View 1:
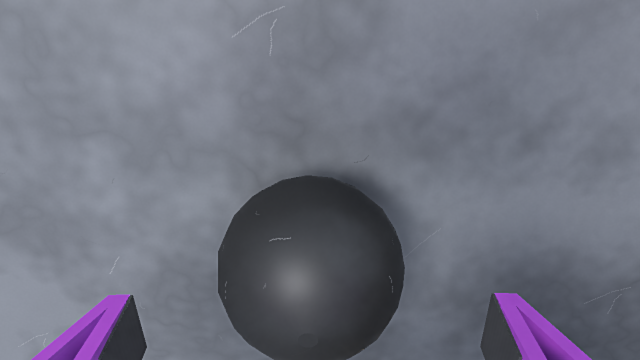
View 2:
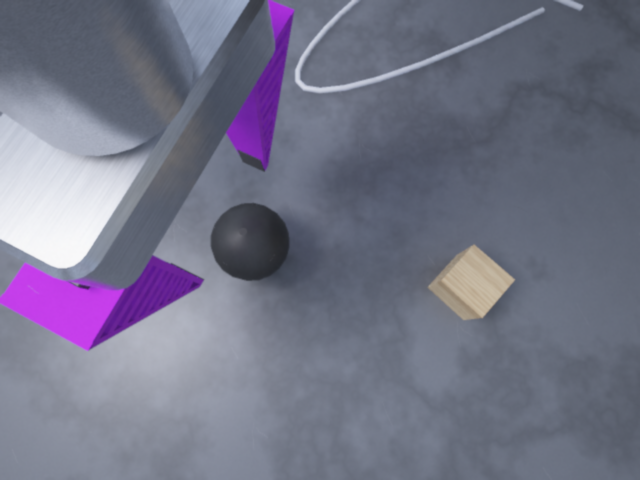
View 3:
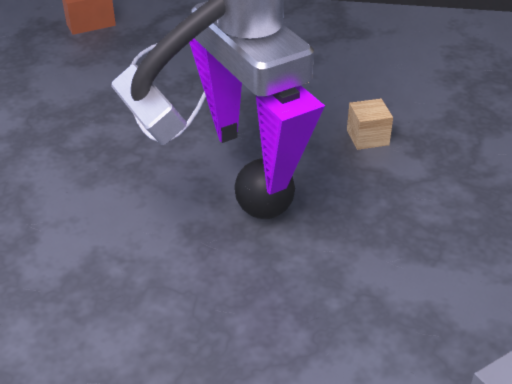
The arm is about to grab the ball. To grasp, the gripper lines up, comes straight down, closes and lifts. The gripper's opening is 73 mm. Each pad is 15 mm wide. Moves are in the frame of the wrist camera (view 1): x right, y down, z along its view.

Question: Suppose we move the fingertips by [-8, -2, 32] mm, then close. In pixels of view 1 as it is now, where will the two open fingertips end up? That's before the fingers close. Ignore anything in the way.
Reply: [156, 281] and [417, 279]

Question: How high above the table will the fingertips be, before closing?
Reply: 28 mm

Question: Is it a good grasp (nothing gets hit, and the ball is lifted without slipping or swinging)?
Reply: Yes.
